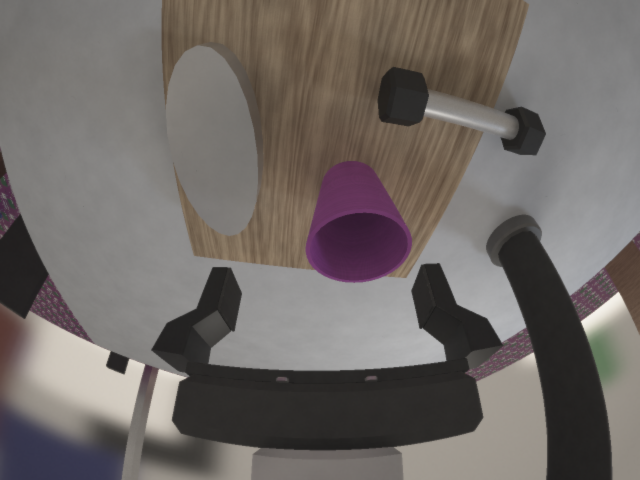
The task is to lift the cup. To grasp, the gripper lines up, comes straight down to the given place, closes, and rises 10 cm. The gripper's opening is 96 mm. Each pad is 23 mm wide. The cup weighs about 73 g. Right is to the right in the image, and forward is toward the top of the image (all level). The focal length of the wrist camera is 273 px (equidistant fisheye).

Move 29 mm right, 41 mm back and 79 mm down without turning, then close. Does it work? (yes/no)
yes

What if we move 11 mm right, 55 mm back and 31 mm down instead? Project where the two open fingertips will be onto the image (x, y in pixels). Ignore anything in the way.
(275, 291) and (401, 289)

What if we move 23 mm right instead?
(278, 282) and (452, 276)

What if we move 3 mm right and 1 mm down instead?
(241, 279) and (419, 276)

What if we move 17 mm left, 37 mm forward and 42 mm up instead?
(152, 310) and (424, 313)
